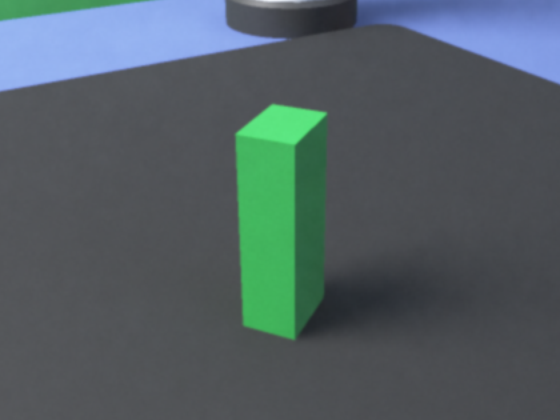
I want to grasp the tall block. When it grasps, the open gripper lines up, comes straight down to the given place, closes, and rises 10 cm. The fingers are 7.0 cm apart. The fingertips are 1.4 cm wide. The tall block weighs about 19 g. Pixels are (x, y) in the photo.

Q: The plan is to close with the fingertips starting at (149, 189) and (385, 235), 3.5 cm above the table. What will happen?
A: It's held firmly, and lifts cleanly.
